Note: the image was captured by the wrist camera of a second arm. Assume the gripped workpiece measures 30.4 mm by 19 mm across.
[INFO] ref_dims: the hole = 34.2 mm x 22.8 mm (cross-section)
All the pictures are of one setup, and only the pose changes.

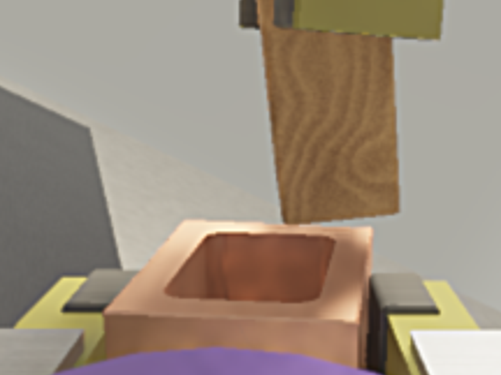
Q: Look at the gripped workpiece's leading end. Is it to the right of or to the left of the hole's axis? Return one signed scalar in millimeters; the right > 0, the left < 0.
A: 12
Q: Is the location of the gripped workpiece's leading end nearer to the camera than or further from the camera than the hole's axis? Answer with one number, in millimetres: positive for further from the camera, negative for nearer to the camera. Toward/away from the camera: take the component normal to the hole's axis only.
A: 15
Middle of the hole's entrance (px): (257, 263)
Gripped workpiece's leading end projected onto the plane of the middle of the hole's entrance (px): (332, 236)
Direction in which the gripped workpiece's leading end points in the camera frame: [0.05, 0.90, 0.44]

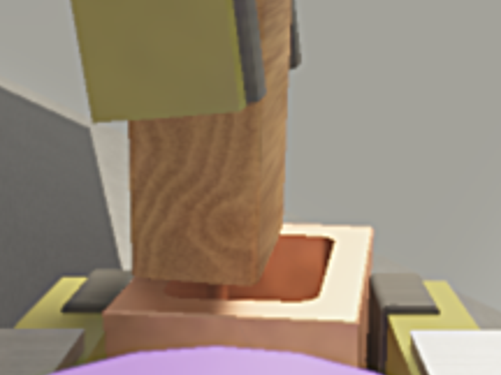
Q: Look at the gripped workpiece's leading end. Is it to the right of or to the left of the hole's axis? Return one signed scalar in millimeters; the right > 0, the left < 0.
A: -7
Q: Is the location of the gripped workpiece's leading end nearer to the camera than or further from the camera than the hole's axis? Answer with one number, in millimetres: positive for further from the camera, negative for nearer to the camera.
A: 5
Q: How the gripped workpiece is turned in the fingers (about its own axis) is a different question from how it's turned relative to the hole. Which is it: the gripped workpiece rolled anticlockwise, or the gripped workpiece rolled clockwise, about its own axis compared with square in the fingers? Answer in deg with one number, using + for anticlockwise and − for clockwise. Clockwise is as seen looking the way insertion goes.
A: 0
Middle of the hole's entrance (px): (257, 263)
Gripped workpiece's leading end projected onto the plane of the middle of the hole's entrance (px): (213, 253)
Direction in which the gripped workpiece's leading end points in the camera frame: [-0.07, 0.94, 0.34]

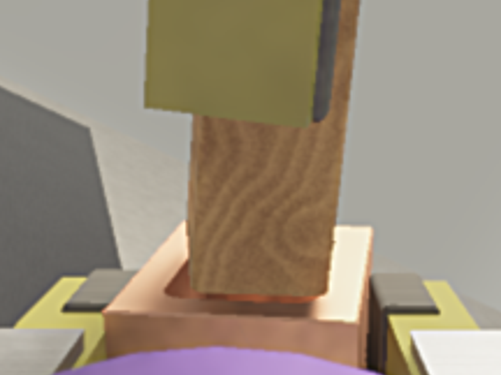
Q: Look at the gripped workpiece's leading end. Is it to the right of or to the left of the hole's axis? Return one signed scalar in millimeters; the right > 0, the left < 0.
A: -1
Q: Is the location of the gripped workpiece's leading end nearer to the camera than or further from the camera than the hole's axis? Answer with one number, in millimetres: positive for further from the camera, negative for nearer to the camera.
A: -6
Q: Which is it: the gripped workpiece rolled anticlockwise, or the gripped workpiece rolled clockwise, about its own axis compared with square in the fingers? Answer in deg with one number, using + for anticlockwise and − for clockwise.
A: 15
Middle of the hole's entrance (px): (257, 263)
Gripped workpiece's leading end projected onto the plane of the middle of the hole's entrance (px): (252, 275)
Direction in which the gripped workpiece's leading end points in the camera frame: [-0.12, 0.95, 0.30]

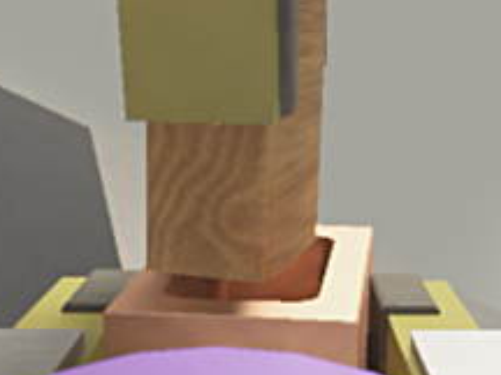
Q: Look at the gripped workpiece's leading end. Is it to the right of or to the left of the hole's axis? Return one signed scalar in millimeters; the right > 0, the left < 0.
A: -3
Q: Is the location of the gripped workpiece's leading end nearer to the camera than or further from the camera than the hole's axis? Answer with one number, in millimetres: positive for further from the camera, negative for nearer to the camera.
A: 2
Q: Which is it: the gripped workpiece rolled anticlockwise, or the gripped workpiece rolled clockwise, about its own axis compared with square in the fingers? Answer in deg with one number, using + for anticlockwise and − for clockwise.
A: -8
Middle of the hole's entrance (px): (257, 263)
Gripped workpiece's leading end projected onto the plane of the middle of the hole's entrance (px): (238, 258)
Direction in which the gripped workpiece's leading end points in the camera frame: [-0.06, 0.97, 0.25]

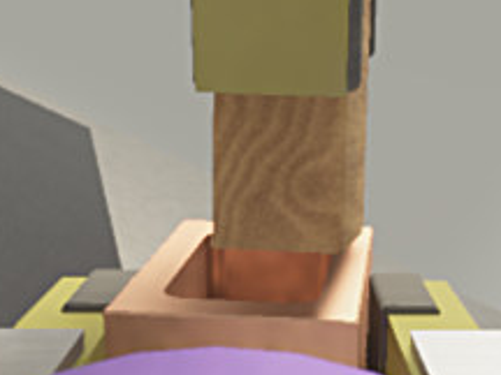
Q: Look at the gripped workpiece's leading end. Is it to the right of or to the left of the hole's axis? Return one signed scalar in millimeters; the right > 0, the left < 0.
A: 6
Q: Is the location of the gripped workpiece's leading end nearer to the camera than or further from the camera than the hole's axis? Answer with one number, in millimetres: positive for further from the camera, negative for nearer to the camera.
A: -1
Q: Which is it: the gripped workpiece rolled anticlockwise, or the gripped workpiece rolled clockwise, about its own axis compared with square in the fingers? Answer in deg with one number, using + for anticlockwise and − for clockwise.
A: -3
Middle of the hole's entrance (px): (257, 263)
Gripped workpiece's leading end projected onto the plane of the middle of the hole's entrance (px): (294, 265)
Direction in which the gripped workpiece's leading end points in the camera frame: [-0.03, 0.99, 0.13]

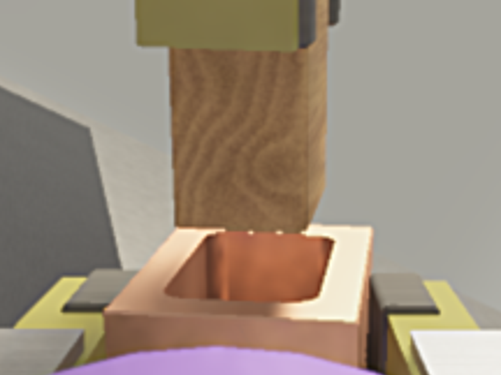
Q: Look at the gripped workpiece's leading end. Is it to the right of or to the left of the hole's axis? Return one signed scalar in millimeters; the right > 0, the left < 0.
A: 0
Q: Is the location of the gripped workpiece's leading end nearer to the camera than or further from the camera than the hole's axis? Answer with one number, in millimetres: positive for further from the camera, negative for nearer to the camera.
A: 0
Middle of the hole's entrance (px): (257, 263)
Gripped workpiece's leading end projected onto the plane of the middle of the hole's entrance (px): (257, 263)
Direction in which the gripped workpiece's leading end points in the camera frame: [-0.03, 0.95, 0.30]

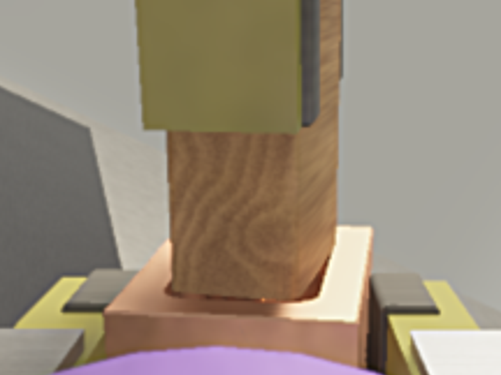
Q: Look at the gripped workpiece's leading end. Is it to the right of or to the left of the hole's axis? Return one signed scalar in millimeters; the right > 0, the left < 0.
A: 1
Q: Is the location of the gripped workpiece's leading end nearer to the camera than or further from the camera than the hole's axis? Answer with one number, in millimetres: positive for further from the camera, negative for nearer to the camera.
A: -1
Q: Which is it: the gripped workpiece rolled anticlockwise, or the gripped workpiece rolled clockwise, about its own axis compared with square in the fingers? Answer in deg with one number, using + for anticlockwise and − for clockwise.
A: -7
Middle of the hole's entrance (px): (257, 263)
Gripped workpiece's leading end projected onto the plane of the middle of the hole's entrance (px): (260, 264)
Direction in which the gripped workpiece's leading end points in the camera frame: [-0.03, 0.95, 0.30]

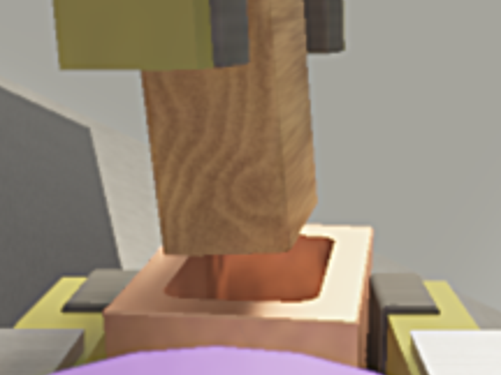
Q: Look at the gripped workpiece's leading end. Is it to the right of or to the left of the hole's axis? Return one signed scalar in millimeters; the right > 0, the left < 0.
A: -2
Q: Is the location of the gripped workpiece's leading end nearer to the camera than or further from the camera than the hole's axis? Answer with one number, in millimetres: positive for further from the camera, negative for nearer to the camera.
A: 3
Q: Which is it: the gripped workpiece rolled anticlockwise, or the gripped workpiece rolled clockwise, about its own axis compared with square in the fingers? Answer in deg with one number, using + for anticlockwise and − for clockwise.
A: 10
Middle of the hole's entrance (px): (257, 263)
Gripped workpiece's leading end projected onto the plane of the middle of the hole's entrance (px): (247, 257)
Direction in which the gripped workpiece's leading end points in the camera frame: [0.05, 0.95, 0.30]
